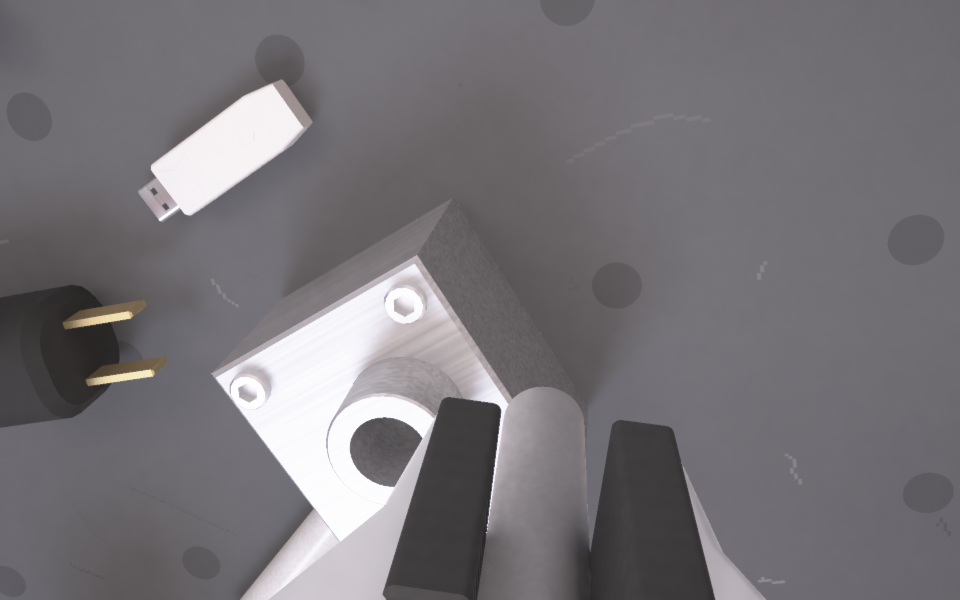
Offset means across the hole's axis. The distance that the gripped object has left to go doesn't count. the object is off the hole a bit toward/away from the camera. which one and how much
toward, 23 mm
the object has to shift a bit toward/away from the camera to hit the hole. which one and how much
away, 23 mm
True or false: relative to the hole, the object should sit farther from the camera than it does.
True
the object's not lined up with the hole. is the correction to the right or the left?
to the left
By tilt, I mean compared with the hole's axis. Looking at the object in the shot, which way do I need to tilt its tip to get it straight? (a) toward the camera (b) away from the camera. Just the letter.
a
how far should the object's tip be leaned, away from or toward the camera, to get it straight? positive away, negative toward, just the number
-3°
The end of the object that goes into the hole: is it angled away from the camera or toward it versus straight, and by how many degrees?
Away from the camera, 3°
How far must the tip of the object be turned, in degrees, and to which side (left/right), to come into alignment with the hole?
2 degrees, right
